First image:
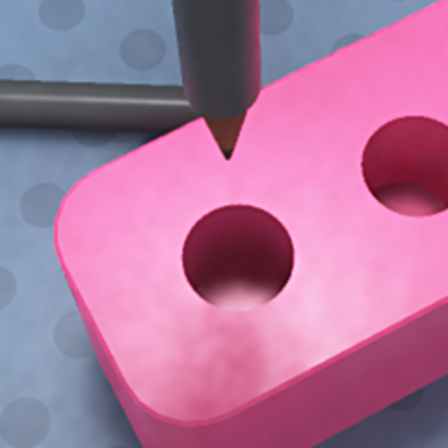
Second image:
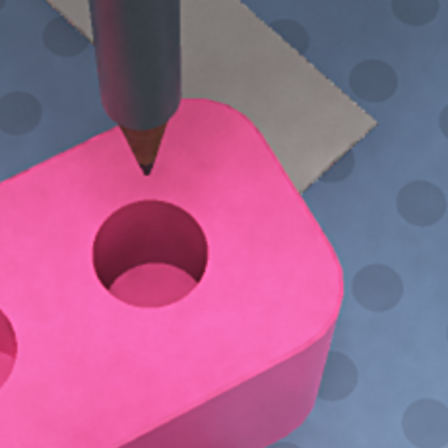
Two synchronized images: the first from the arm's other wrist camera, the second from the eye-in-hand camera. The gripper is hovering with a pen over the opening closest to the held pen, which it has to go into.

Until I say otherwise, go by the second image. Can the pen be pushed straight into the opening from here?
Yes. It's lined up and straight, so guide it straight in.
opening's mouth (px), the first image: [238, 256]
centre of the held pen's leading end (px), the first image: [227, 157]
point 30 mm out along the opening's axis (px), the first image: [232, 177]
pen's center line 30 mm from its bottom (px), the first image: [219, 48]
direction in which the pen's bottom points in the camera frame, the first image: [0.00, 0.37, 0.93]
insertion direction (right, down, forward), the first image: [0.00, 0.38, 0.93]
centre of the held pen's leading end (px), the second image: [147, 172]
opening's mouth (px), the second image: [150, 253]
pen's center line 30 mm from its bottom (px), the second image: [138, 56]
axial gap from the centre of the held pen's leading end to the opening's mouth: 32.4 mm
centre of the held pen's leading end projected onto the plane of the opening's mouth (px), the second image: [154, 264]
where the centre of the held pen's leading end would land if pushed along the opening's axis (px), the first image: [234, 245]
